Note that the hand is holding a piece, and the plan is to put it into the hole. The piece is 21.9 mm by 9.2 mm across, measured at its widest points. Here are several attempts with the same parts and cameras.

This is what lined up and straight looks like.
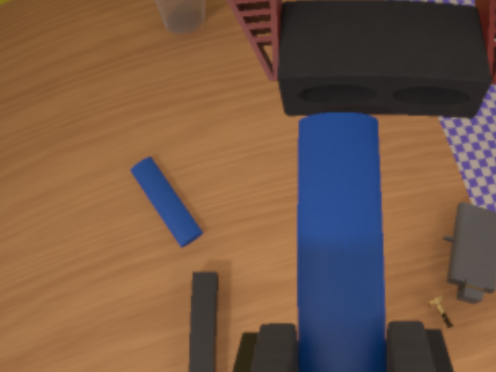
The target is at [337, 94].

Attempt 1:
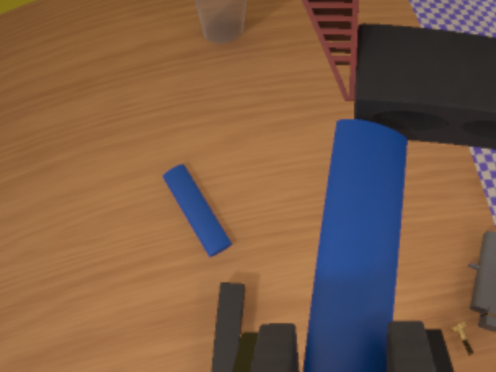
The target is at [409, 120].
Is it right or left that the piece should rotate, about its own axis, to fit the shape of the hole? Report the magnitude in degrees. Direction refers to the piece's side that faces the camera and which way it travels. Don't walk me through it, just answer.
19 degrees left

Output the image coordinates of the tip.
[372, 132]

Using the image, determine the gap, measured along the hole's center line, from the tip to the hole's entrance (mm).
4.8

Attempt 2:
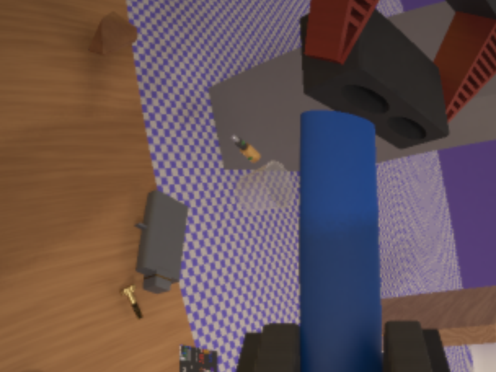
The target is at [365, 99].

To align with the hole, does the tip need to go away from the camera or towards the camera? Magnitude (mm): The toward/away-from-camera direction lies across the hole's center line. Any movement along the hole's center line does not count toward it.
12.1 mm away

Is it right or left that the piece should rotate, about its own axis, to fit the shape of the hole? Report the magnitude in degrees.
31 degrees right

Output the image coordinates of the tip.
[338, 120]

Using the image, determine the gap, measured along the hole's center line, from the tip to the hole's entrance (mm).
13.2

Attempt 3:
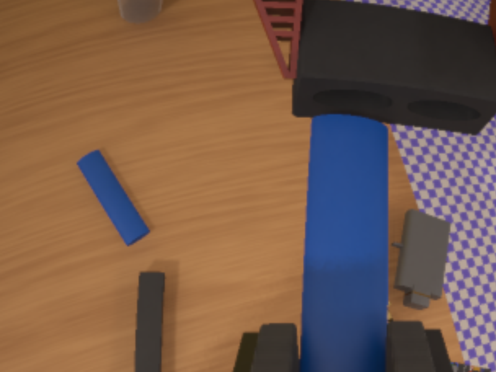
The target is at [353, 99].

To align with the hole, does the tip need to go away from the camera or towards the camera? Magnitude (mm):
4.3 mm towards

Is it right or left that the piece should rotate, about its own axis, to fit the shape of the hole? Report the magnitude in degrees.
2 degrees left

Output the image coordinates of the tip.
[350, 124]

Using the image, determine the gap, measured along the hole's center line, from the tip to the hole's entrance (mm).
5.7

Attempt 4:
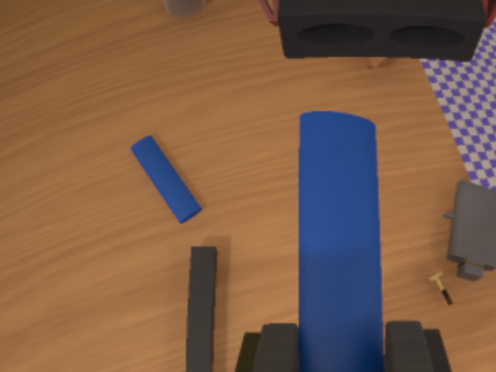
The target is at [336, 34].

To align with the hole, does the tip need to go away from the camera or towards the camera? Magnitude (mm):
5.5 mm towards

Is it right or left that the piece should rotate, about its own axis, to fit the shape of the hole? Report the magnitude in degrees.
19 degrees left

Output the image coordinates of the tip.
[338, 120]

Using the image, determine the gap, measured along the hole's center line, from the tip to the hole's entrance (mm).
28.4

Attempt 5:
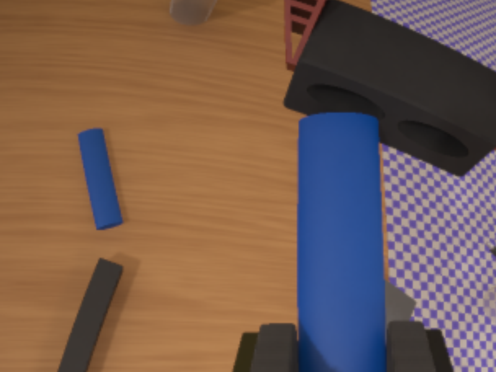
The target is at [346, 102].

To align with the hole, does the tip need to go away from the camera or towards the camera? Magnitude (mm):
4.9 mm towards

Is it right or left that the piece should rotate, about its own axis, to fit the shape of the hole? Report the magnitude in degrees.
17 degrees right

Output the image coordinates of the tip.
[338, 120]

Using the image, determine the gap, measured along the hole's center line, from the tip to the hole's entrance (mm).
3.3

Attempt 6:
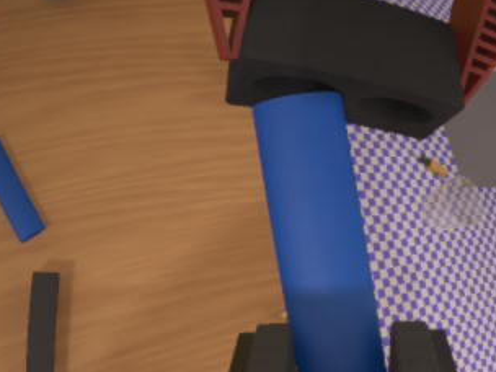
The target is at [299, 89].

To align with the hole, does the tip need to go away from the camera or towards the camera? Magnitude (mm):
1.8 mm towards

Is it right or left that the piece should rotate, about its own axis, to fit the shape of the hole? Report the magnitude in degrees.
18 degrees right

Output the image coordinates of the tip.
[296, 100]

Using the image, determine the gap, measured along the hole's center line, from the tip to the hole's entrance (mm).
2.3

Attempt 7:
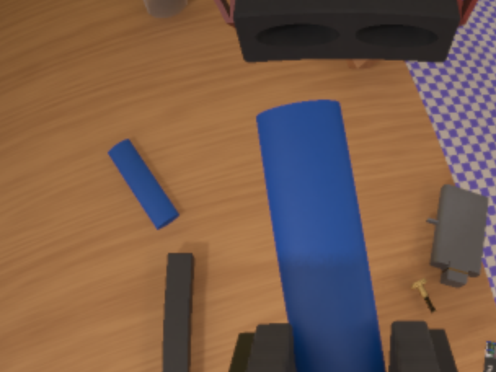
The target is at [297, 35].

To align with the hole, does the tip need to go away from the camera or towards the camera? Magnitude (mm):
4.4 mm towards

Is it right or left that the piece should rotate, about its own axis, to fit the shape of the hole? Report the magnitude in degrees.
1 degree right

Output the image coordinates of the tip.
[297, 109]

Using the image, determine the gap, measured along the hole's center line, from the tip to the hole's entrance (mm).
22.8
